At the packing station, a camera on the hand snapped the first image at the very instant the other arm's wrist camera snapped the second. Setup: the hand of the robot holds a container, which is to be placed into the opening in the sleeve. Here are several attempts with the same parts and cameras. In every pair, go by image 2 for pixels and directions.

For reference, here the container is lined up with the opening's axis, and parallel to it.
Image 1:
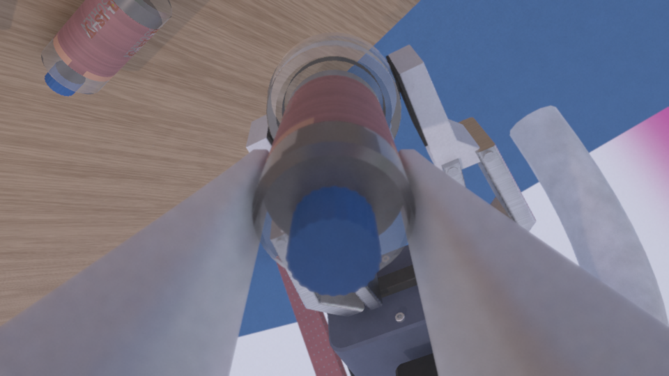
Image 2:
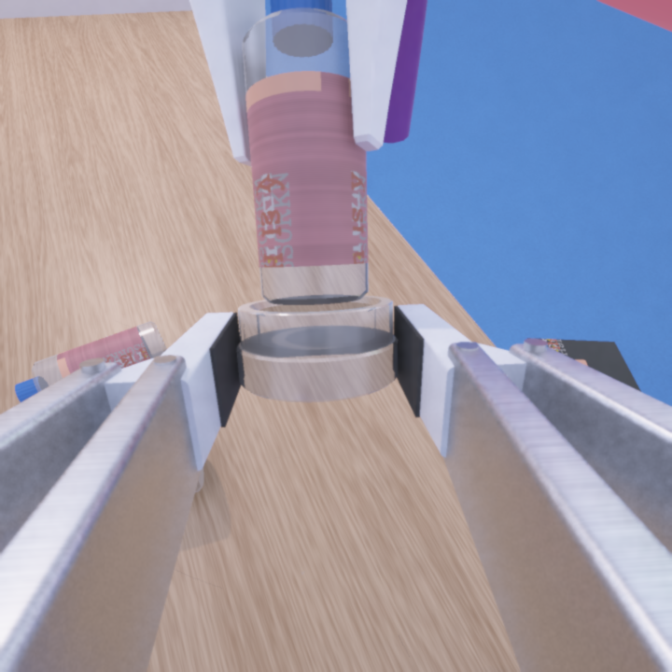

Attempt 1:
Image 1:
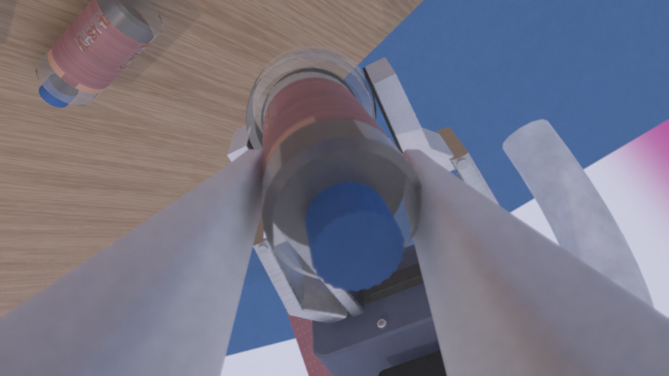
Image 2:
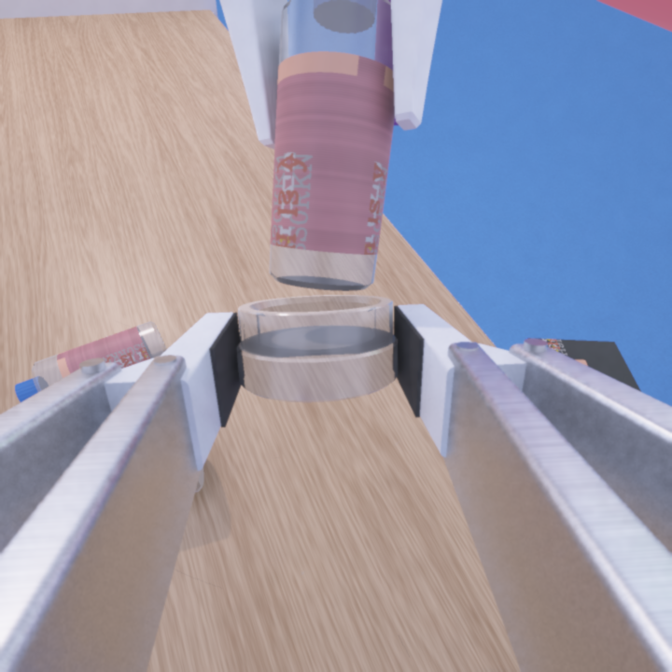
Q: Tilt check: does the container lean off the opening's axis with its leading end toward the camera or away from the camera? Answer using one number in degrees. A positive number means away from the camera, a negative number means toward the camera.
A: 4

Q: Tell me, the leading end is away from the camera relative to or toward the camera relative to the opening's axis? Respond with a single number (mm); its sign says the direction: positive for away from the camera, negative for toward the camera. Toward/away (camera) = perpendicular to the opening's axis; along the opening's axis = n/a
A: 2.9

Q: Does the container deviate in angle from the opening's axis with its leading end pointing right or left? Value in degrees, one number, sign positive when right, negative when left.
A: -7
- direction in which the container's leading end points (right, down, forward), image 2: [-0.09, 0.95, 0.28]
